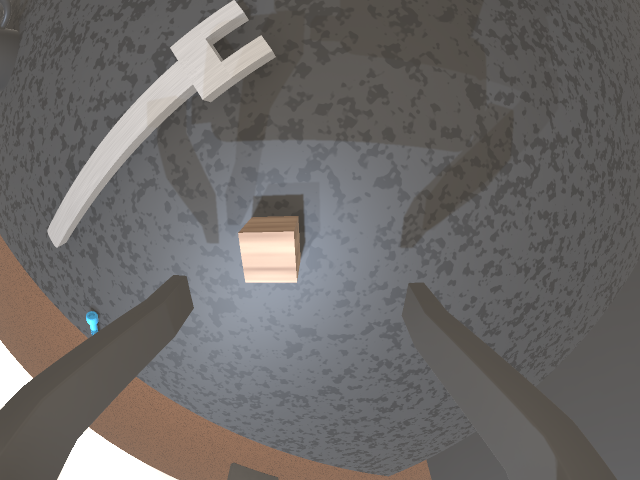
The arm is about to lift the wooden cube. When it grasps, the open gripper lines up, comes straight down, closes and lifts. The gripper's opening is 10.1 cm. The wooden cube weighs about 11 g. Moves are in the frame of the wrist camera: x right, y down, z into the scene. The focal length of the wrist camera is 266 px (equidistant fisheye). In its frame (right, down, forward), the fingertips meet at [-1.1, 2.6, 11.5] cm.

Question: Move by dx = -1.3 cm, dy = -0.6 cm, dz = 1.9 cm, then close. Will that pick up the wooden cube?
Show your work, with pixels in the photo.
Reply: Open fingertips: [186, 274] and [371, 281]
Their height above the table: 2.3 cm
Way in: clear.
The fingers overlap it by 0.4 cm from their tips.
Width at the pads: 2.6 cm
Once gripped, the pads press on it head-on.
Weight: about 11 g
Center of mass: [272, 247], 1.0 cm horizontally from the middle of where it's gripped
The pads can hold that.
Answer: Yes.

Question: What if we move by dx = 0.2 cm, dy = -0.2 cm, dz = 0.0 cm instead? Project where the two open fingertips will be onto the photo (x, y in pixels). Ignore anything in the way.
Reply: [193, 288] and [408, 294]

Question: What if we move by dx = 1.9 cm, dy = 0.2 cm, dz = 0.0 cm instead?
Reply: [225, 298] and [440, 301]
